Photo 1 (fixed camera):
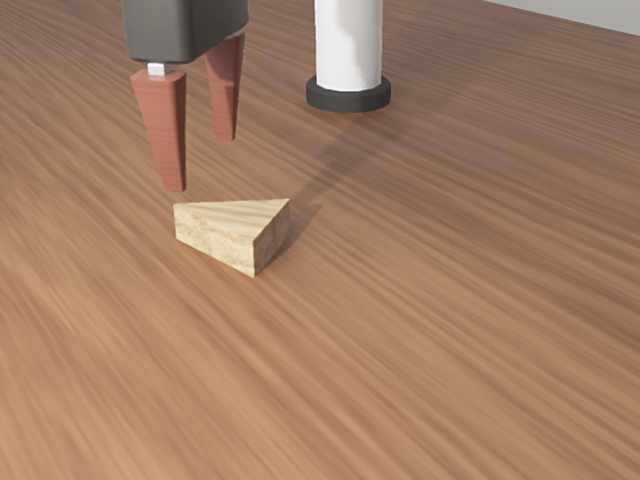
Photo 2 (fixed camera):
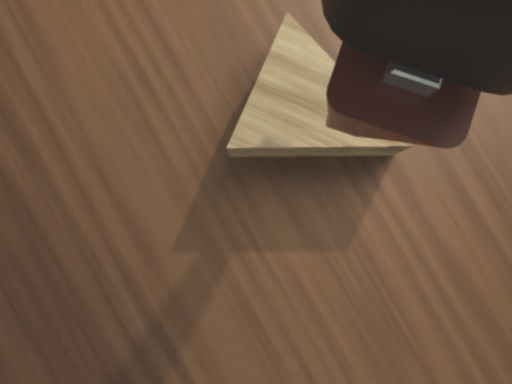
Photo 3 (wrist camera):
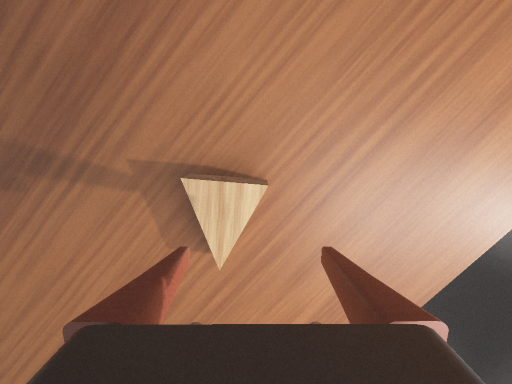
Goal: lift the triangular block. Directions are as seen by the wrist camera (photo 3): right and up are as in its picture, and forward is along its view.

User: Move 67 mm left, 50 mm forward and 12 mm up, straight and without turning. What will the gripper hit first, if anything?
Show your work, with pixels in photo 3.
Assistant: Path of the gripper's tip: (255, 254) to (172, 224)
Height above the table: 73 mm to 22 mm
After 77 mm, a finger hits the triangular block at (233, 230).
Answer: The triangular block
